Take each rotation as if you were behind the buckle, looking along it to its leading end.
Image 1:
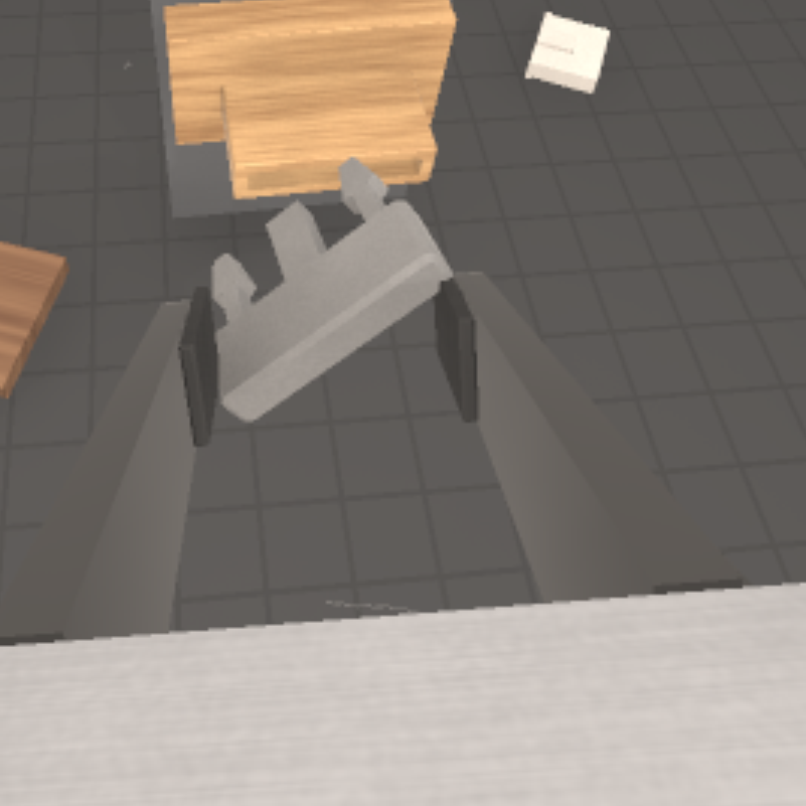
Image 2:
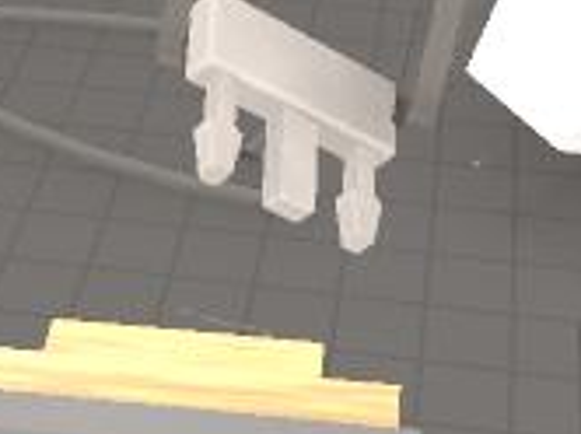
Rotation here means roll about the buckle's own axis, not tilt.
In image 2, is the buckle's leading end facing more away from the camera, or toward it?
Toward
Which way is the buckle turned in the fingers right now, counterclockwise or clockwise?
Counterclockwise
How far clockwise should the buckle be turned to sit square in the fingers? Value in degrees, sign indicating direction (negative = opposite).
31.2
